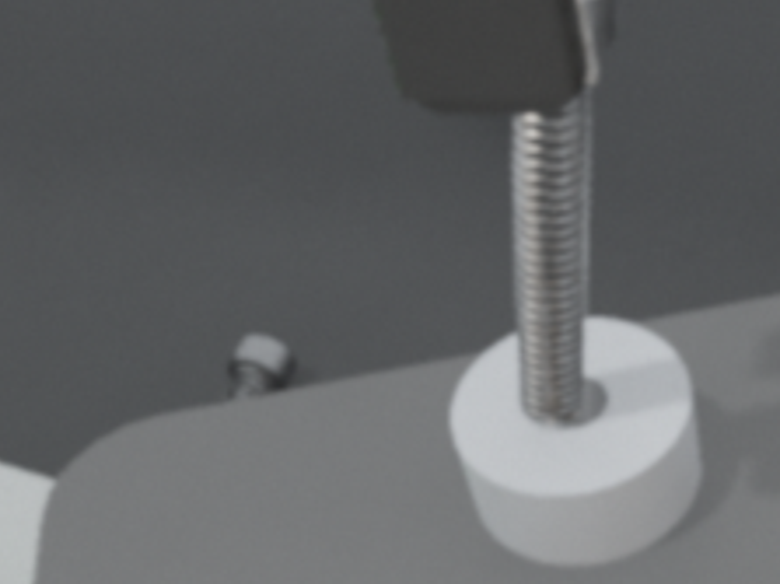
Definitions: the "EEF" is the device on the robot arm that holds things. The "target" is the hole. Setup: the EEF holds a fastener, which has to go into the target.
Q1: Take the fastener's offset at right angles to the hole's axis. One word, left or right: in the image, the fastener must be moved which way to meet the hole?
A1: right

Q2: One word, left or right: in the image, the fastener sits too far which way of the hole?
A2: left

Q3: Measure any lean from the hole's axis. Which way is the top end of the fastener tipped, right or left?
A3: It's tipped right.
